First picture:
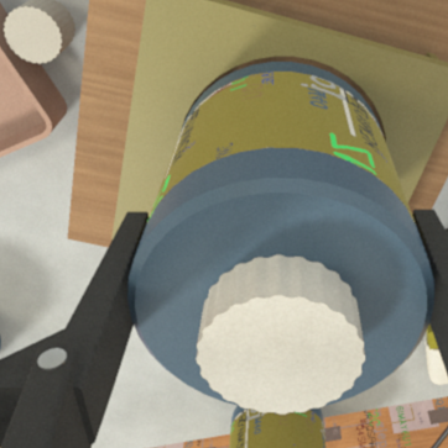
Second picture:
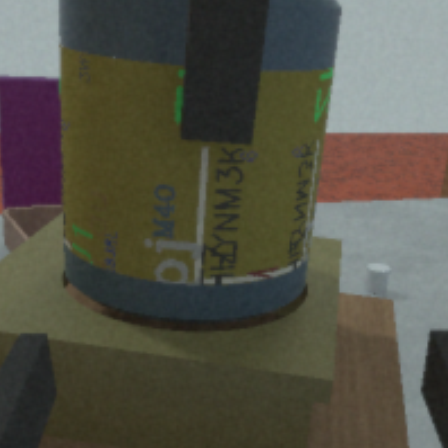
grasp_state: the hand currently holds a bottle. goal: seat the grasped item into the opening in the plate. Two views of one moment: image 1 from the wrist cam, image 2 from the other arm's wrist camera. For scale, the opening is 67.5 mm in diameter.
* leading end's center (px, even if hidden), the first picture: (280, 159)
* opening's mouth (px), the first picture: (282, 158)
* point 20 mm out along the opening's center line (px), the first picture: (283, 189)
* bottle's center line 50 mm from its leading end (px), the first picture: (280, 250)
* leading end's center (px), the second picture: (186, 275)
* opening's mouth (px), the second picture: (186, 277)
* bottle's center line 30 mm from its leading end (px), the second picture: (192, 168)
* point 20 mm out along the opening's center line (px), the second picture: (190, 208)
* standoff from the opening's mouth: 0.4 mm
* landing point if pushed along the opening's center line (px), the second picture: (186, 276)
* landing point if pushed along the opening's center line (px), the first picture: (280, 158)
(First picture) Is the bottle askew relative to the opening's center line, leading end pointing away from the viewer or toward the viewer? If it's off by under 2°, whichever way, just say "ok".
ok
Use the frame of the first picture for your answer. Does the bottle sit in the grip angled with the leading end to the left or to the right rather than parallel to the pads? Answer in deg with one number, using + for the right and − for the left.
0
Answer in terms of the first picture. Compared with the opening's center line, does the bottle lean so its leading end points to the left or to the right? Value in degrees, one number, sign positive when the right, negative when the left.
0
